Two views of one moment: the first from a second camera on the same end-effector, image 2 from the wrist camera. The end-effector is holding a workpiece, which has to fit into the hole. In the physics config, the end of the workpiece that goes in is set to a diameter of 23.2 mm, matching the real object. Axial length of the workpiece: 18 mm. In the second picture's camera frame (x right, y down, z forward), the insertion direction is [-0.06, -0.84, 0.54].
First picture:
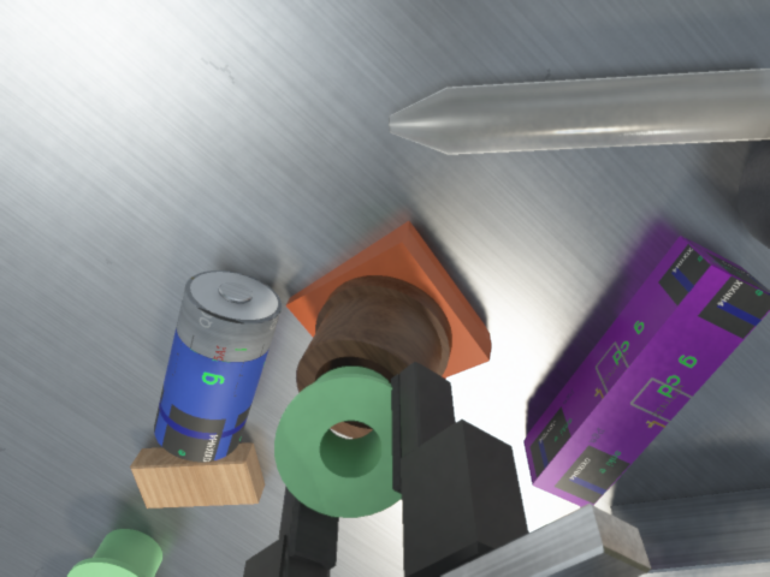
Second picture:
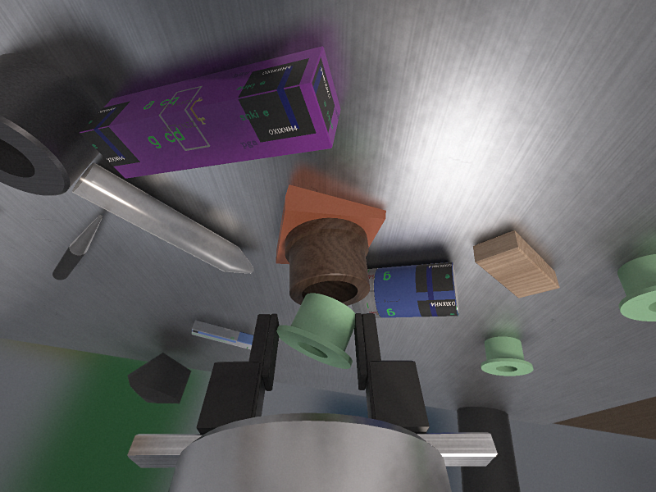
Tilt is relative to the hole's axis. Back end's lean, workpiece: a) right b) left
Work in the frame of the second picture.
b

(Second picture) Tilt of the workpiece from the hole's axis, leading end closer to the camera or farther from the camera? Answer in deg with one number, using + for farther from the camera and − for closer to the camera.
-1
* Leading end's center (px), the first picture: (351, 413)
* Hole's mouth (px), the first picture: (359, 394)
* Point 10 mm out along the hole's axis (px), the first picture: (347, 423)
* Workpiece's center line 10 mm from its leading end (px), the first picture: (351, 432)
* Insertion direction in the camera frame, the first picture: [0.25, -0.53, 0.81]
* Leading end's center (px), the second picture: (331, 308)
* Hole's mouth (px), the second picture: (329, 293)
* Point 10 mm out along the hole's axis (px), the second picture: (331, 316)
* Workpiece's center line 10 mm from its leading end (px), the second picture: (321, 330)
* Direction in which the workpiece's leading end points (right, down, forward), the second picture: [0.40, -0.79, 0.47]
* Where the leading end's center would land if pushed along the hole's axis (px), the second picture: (329, 293)
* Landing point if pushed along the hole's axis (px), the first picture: (359, 394)

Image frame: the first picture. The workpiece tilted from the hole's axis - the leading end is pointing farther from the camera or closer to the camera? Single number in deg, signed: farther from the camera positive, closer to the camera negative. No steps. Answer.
26

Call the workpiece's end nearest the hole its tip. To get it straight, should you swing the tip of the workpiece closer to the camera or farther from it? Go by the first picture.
closer
